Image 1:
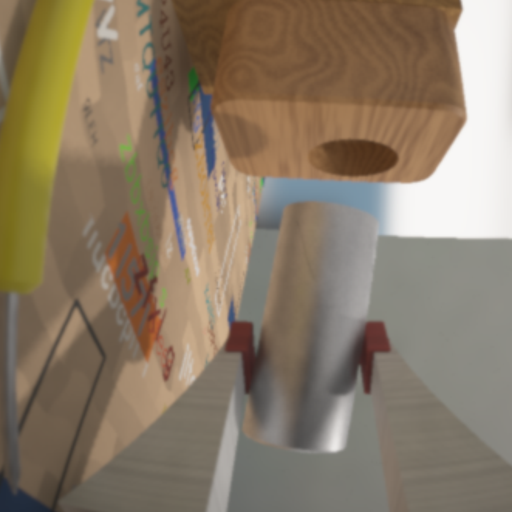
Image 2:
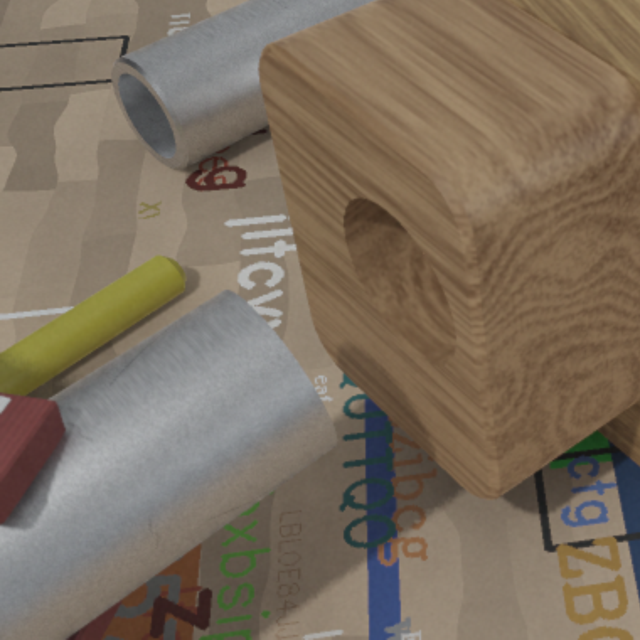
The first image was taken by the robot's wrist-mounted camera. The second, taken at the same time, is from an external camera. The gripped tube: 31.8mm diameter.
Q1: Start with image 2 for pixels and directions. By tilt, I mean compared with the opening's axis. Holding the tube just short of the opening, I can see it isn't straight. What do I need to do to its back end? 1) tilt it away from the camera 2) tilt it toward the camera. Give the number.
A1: 2
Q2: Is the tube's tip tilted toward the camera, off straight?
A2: Yes.
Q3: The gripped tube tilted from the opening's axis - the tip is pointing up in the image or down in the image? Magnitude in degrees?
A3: 5° up
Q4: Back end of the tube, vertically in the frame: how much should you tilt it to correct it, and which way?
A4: 5°, up
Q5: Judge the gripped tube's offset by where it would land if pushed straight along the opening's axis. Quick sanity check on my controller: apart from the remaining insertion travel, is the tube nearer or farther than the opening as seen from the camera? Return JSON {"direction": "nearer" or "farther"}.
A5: {"direction": "farther"}
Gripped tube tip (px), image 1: (331,218)
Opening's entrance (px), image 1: (353,159)
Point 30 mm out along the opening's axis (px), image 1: (351,242)
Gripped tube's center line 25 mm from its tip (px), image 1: (319,292)
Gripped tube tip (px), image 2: (279,369)
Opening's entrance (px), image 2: (398,283)
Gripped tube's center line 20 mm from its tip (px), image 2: (171,441)
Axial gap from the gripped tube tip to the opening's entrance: 22.9 mm
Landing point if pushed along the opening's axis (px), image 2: (394,305)
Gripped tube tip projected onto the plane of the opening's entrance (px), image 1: (333,155)
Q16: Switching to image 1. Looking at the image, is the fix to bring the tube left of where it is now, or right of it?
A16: The fix is to bring it right.
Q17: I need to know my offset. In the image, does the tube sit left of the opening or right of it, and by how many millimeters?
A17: Left of it, 6.9 mm
